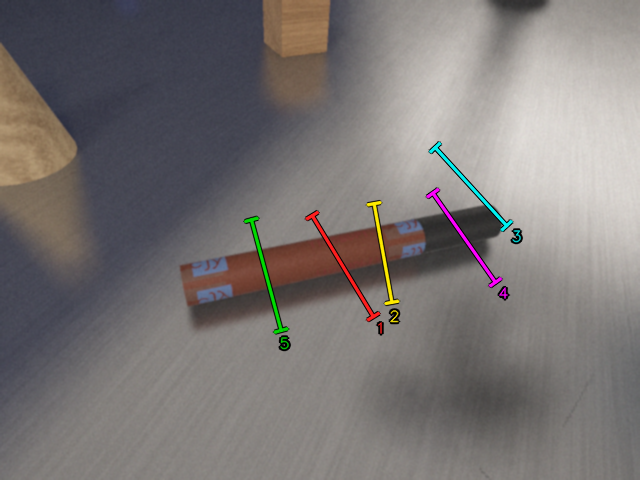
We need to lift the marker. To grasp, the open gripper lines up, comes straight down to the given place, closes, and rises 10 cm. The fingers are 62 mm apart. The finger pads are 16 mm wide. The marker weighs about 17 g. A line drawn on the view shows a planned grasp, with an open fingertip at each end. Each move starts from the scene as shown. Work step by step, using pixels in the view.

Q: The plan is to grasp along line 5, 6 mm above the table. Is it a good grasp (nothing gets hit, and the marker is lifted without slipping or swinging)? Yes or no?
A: Open fingertips: (251, 219) and (281, 330)
Way in: clear.
The fingers overlap it by 10 mm from their tips.
Width at the pads: 15 mm
Once gripped, the pads press on it head-on.
Weight: about 17 g
Center of mass: (354, 249), 39 mm horizontally from the middle of where it's gripped
The pads can hold that.
Answer: Yes

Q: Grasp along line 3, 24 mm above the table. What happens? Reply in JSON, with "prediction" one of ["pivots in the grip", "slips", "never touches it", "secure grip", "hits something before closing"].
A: Open fingertips: (435, 147) and (506, 225)
Way in: clear.
Between the pads: nothing. They close 8 mm short of it.
Answer: {"prediction": "never touches it"}
